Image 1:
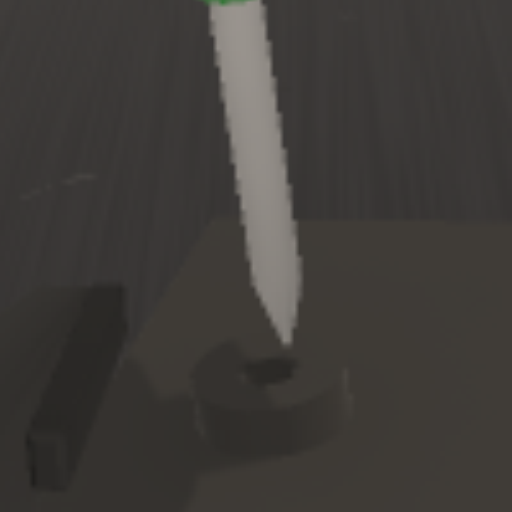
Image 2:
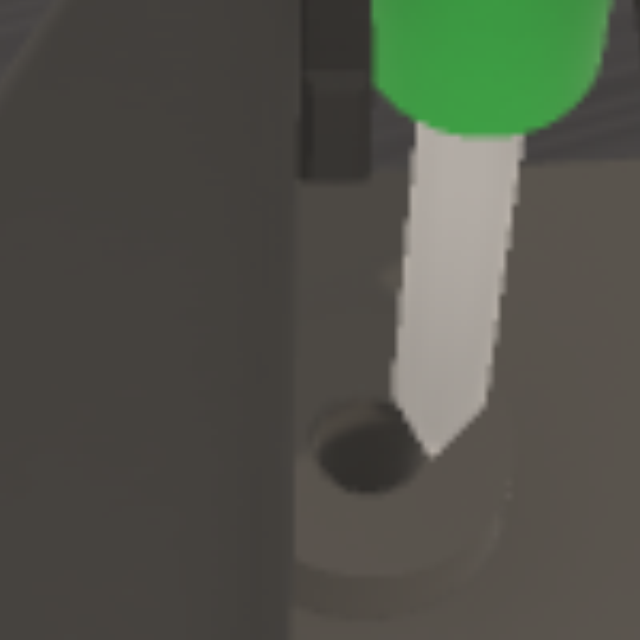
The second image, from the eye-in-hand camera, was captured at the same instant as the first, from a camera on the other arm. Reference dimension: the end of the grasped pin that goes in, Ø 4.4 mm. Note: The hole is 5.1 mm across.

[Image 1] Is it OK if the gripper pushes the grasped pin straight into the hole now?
Not yet. Move the grasped pin 2.1 mm to the left and 2.5 mm toward the viewer. Then slide it straight in.
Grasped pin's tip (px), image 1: (287, 343)
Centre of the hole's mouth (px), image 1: (268, 369)
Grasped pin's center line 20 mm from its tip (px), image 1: (257, 151)
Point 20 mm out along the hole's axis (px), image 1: (239, 174)
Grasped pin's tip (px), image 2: (432, 450)
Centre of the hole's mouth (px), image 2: (367, 441)
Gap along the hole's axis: 1.1 mm
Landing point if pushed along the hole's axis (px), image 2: (431, 460)
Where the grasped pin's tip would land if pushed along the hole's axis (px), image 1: (288, 353)

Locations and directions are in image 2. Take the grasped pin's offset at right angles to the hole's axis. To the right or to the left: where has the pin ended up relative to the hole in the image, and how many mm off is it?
To the right, 3.2 mm

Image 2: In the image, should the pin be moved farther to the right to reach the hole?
No

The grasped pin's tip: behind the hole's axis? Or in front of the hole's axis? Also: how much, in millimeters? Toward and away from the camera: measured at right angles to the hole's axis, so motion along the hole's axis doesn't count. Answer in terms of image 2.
0.4 mm in front

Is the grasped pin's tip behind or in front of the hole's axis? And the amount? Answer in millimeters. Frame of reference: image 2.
0.4 mm in front
